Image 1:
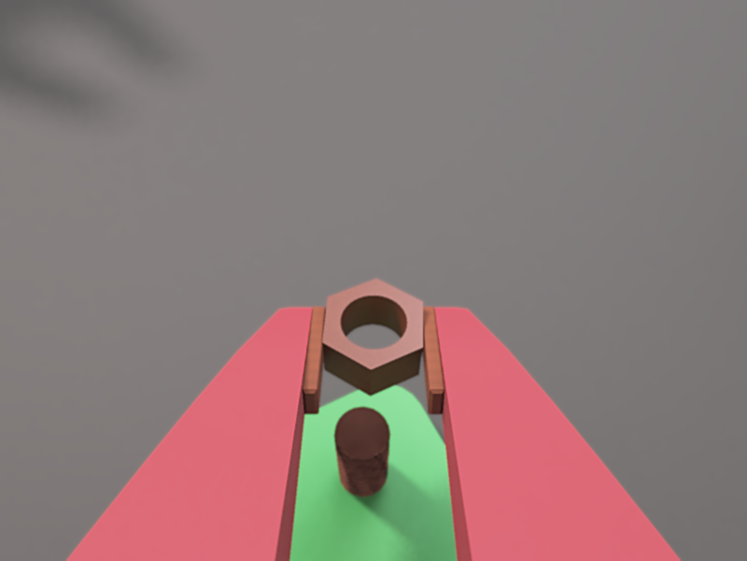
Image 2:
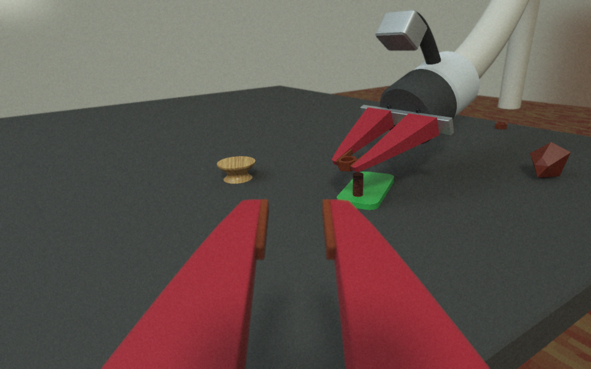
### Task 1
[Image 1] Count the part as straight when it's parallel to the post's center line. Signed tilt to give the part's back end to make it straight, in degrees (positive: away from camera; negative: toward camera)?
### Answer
-5°
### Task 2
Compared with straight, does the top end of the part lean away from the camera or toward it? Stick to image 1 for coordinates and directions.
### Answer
away
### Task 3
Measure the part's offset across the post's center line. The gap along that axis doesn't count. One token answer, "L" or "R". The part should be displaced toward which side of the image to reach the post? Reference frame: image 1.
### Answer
L
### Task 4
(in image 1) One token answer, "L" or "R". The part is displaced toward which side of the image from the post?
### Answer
R
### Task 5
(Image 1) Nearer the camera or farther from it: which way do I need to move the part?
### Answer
Nearer the camera.
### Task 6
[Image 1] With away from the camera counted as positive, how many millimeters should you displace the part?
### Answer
-11.4 mm
